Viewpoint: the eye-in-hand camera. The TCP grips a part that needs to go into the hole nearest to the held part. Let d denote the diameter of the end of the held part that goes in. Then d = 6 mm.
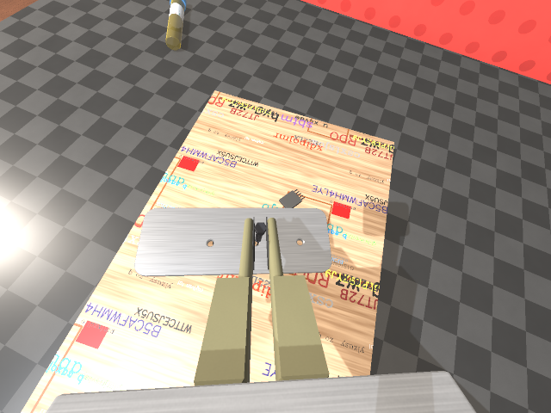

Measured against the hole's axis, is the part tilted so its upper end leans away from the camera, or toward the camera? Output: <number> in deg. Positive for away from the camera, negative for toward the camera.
-2.8
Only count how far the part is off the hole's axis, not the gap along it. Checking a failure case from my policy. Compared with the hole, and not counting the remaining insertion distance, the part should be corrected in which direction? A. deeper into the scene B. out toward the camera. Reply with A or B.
A
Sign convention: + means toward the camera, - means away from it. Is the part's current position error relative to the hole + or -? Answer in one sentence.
The error is +.
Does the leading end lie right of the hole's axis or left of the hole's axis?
right
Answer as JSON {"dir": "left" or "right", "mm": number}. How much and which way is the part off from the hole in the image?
{"dir": "right", "mm": 1.9}
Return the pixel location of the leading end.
[258, 239]
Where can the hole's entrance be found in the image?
[256, 242]
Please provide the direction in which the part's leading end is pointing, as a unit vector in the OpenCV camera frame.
[-0.12, 0.37, 0.92]
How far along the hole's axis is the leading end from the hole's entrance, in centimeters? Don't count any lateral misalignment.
Can't tell exactly from this far: roughly 0.40 to 3.10 cm. A closer look would help.
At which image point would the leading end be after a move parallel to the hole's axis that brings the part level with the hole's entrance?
[257, 246]
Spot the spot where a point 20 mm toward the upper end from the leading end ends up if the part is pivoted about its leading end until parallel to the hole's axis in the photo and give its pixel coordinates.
[258, 232]
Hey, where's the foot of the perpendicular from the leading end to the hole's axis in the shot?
[256, 234]
